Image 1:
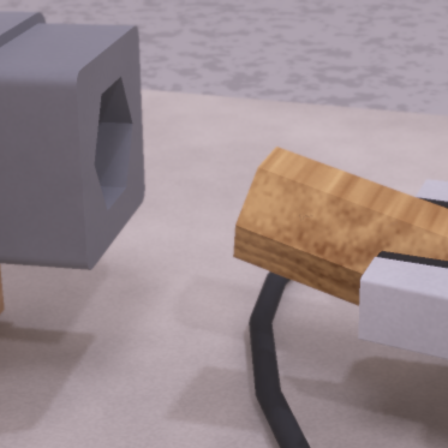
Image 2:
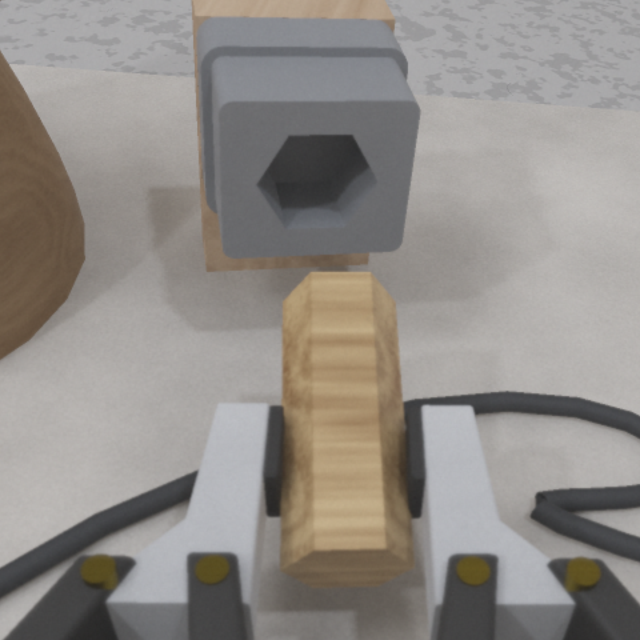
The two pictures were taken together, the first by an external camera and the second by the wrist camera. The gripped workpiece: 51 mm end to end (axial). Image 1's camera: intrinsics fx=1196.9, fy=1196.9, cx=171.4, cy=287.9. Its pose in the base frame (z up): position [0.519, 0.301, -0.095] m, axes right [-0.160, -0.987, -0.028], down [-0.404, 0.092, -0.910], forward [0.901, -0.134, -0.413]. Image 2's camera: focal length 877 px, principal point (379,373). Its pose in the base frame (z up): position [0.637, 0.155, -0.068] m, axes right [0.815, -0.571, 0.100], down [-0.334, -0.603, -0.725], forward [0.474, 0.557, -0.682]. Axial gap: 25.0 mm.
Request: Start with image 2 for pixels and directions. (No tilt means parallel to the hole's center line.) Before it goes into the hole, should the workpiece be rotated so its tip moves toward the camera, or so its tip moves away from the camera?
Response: It should be rotated so its tip moves away from the camera.
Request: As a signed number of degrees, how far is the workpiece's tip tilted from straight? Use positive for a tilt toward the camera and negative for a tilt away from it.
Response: +13°
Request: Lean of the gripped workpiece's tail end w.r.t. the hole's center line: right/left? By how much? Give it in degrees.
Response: 11° left
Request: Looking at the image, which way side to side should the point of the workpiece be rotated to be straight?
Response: Left
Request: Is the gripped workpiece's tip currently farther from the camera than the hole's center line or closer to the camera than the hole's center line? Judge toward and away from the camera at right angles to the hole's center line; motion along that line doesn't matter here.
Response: Farther
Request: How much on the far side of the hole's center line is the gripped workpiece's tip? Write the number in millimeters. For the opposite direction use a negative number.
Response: 9.4
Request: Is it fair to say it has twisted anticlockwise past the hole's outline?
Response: Yes
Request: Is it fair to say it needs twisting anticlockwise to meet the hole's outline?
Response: No
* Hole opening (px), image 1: (114,143)
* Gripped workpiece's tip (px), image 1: (254,201)
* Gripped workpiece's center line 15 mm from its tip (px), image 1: (334,232)
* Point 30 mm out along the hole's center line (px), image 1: (283,151)
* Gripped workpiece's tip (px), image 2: (339,301)
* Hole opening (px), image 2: (318,183)
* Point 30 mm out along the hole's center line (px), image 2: (345,276)
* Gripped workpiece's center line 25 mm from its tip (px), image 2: (343,422)
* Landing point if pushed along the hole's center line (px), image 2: (317,224)
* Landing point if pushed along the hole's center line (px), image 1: (117,193)
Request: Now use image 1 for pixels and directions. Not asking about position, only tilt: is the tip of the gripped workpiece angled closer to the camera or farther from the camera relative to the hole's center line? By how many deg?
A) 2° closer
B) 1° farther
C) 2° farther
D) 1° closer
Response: C
